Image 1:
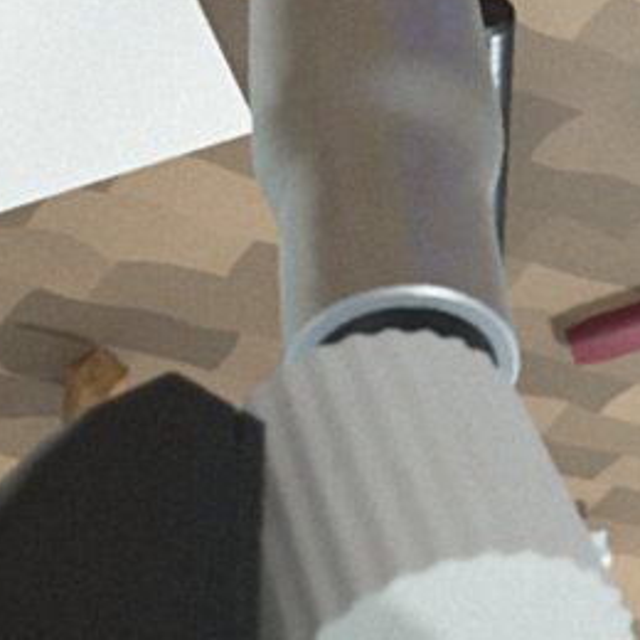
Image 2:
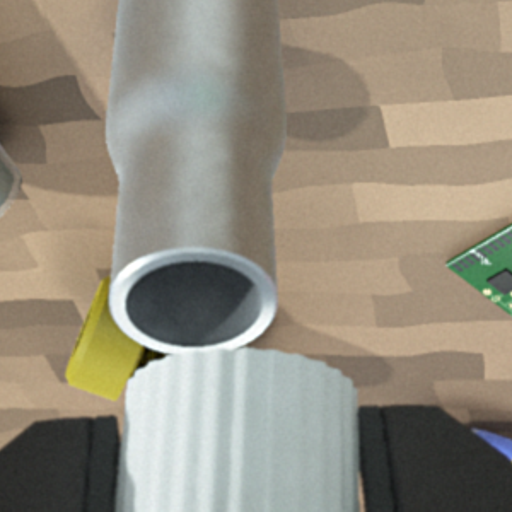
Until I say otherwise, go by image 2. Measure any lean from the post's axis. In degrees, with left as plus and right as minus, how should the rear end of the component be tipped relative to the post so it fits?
-3°

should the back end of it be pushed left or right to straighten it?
right

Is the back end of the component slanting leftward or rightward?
It slants leftward.

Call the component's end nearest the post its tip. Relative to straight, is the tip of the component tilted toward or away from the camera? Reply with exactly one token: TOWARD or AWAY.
TOWARD

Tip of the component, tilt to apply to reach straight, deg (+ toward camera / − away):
-13°

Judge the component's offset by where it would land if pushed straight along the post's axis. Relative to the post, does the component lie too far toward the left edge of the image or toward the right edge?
It lies too far toward the right edge.

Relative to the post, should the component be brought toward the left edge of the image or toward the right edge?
It should be brought toward the left edge.

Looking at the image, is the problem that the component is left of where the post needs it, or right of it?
It's right of it.
